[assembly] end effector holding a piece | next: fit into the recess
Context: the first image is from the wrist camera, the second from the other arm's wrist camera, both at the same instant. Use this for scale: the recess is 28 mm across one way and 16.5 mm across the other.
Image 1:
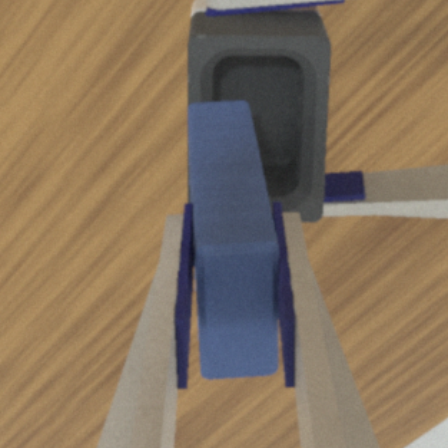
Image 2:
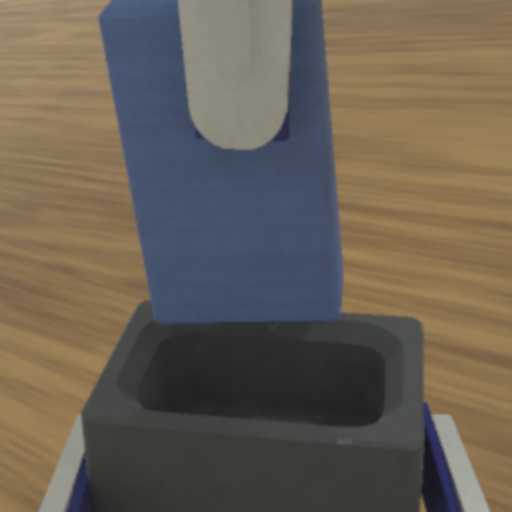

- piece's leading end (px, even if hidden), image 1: (219, 155)
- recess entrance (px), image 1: (257, 132)
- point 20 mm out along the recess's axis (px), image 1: (262, 190)
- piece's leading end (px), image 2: (251, 301)
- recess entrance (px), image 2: (263, 363)
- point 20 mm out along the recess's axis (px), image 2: (260, 205)
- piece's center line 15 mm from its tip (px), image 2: (237, 192)
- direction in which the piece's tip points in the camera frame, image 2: [0.10, 0.90, 0.43]
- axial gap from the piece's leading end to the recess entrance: 3.9 mm
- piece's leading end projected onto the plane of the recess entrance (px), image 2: (252, 329)
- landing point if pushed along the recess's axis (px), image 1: (219, 144)

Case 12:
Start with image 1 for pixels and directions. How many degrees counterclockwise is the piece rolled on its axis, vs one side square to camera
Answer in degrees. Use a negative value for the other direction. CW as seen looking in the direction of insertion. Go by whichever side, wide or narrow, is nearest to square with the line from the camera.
-5

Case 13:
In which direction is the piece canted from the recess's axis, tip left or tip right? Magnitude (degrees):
left, 4 degrees

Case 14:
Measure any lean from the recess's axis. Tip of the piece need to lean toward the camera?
No

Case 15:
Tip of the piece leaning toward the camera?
Yes

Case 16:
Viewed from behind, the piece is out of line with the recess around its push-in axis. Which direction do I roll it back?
Clockwise

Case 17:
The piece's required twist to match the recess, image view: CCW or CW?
CW

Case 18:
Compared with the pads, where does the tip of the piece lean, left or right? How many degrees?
left, 4 degrees

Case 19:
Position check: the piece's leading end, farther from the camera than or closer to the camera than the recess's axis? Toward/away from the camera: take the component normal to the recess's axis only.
farther

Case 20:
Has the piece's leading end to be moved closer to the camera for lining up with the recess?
yes

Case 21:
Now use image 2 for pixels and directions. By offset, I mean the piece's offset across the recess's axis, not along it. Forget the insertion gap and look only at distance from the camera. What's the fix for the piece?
Move it toward the camera.

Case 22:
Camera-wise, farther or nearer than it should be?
Farther

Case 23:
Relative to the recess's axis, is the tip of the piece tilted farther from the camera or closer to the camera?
farther

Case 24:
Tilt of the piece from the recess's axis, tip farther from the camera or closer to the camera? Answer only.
farther
